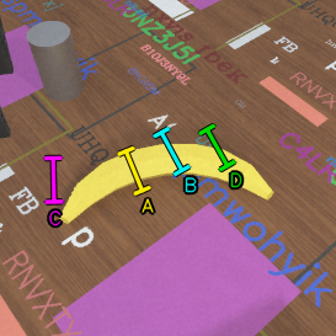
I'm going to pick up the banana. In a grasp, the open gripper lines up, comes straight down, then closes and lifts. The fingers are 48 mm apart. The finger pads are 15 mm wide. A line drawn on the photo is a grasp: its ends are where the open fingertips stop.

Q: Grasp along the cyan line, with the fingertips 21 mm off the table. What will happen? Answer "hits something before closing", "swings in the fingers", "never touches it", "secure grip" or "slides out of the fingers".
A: slides out of the fingers
